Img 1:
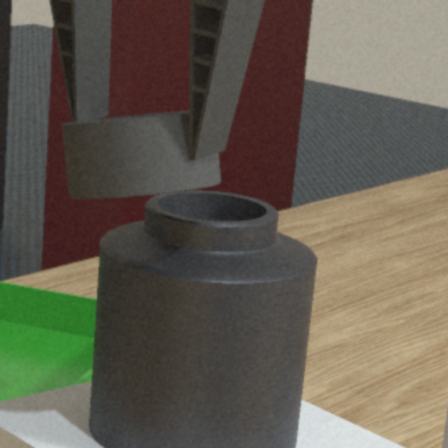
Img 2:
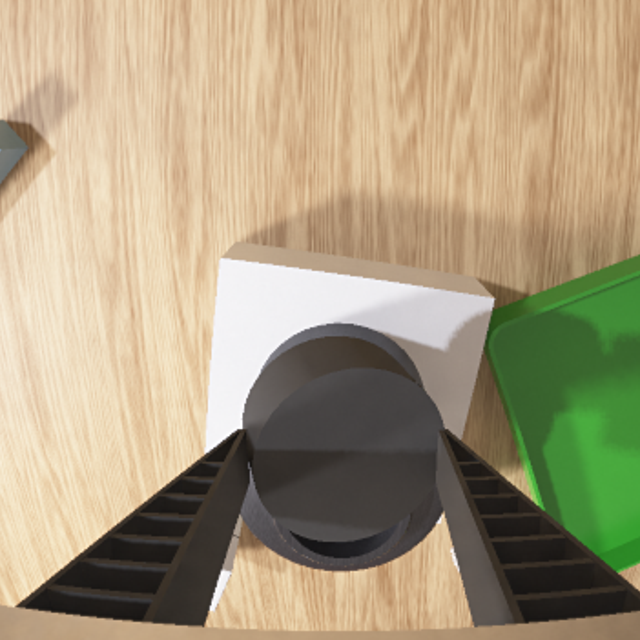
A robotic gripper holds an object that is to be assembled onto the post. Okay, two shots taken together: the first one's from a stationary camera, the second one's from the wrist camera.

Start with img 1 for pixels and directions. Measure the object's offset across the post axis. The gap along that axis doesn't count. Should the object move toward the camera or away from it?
away
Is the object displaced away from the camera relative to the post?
No
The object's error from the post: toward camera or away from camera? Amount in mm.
Toward camera, 36 mm.
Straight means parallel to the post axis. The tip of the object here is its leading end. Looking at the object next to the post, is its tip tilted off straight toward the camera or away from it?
Its tip is tilted off toward the camera.
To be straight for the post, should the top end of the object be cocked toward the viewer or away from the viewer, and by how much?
Toward the viewer, 10°
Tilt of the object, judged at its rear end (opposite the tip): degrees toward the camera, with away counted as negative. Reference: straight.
-10°
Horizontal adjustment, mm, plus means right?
25 mm
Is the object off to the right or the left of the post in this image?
The left
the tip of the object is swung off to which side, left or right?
right
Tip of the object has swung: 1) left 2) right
2
